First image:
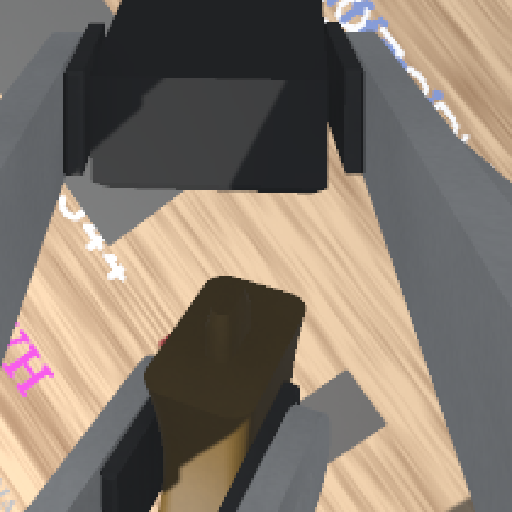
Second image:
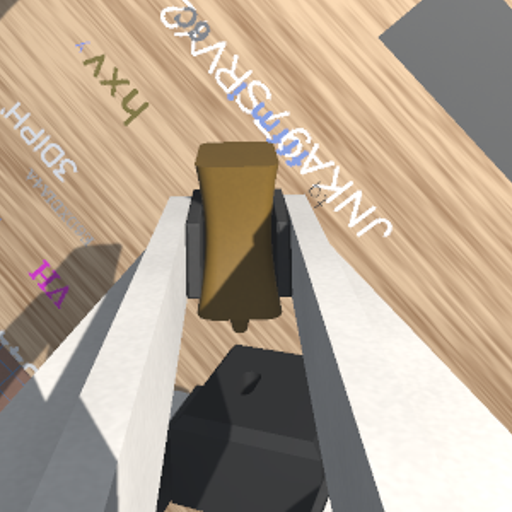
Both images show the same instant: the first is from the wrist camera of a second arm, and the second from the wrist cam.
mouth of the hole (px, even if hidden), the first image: (252, 130)
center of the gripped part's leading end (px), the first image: (227, 298)
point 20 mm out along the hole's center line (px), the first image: (253, 259)
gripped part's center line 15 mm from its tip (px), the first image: (229, 398)
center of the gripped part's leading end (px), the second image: (239, 325)
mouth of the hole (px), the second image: (247, 382)
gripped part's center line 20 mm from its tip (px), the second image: (237, 219)
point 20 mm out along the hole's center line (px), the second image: (245, 286)
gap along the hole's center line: 1.73 cm
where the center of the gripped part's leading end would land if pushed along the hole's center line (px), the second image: (241, 416)
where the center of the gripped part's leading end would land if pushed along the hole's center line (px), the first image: (226, 177)
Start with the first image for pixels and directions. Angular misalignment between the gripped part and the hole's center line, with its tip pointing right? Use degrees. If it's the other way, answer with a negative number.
0
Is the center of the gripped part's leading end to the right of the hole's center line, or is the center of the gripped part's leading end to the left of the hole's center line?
left
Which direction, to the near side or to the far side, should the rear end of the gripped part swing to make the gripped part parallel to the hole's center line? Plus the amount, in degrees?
0 deg
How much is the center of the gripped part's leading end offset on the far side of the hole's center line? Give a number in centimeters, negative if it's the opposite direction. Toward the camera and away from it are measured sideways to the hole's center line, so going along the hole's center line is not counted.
-1.15
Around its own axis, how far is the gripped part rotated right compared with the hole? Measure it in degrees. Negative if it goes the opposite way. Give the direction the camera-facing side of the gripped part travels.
-21
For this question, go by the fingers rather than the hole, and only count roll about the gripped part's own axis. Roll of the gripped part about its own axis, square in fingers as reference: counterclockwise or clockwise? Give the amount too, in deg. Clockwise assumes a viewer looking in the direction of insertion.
0 deg
